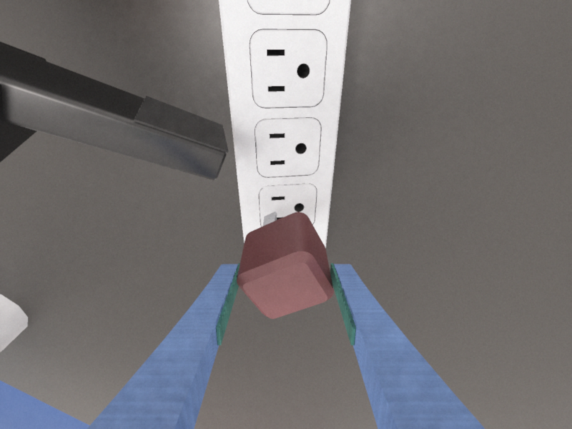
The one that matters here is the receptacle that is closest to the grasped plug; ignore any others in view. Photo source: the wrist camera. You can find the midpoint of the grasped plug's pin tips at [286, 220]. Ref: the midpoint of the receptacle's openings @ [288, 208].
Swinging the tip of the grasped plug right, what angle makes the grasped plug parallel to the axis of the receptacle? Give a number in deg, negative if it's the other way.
-7
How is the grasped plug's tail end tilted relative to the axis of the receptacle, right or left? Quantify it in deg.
7° left
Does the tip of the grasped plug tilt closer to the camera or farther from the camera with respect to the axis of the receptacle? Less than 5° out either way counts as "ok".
ok
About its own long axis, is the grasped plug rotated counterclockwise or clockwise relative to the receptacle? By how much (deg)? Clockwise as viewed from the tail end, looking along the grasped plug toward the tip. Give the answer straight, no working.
27° counterclockwise
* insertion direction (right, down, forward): [-0.13, -0.53, 0.84]
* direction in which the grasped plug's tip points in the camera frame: [0.00, -0.53, 0.85]
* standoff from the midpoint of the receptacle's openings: 11.2 mm
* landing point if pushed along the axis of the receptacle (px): [283, 208]
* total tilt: 7°
